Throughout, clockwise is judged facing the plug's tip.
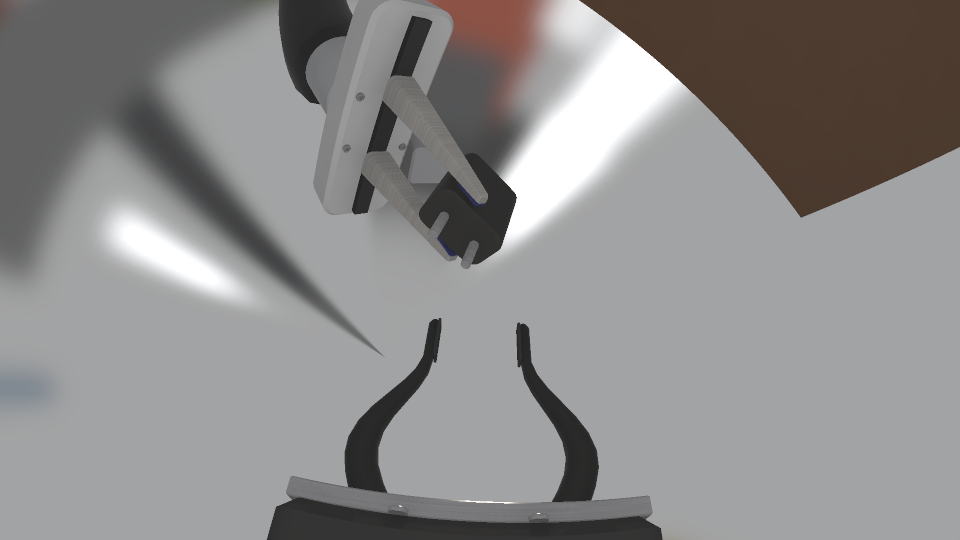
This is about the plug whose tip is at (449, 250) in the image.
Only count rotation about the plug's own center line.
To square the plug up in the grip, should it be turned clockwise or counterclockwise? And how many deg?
21° counterclockwise
